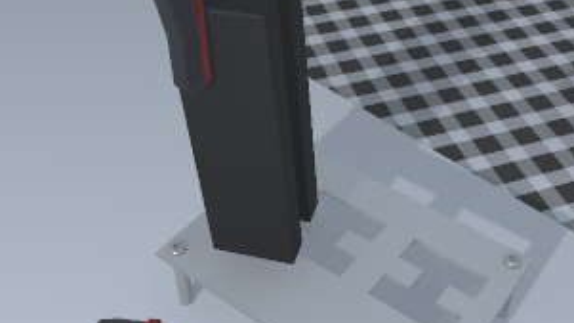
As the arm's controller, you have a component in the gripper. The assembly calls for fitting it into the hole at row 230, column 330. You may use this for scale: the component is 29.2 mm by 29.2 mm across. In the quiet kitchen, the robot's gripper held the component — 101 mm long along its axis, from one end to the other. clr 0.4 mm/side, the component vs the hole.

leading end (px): (267,226)
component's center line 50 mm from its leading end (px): (252,120)
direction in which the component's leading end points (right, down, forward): [0.03, 0.77, 0.63]
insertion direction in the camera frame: [-0.01, 0.79, 0.61]
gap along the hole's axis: 3.4 mm
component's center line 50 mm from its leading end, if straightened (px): (260,118)
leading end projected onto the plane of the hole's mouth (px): (268,232)
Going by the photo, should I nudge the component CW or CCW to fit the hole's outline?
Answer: Nudge it 21° CW.
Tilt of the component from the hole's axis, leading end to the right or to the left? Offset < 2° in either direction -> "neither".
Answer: right
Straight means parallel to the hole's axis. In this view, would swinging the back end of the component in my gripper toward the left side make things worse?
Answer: Yes
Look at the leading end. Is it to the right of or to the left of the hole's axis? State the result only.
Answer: left
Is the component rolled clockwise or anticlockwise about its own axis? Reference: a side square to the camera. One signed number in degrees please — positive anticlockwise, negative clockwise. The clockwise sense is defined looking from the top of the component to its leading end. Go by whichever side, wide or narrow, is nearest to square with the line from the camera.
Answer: -26
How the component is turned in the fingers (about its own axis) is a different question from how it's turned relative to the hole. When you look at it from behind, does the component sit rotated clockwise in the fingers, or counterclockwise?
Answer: counterclockwise
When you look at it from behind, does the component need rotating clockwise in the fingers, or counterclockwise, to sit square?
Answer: clockwise
